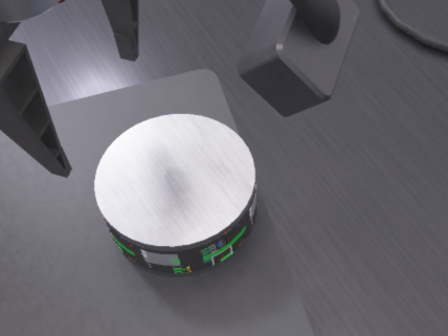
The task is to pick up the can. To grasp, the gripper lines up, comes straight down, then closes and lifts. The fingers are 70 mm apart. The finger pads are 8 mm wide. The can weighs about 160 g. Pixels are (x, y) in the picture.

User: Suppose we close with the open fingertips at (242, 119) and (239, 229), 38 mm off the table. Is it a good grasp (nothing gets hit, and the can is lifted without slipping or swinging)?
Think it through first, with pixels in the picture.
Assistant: Way in: clear.
Between the pads: nothing. They close 3 mm short of it.
Answer: No
